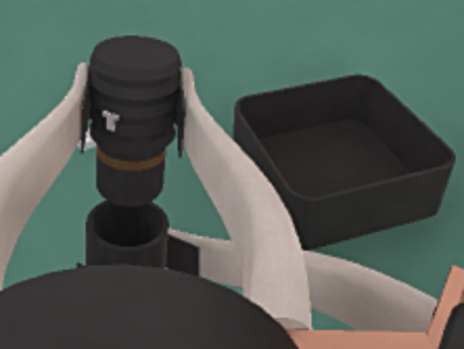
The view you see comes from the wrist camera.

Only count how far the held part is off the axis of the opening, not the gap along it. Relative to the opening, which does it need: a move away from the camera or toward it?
toward
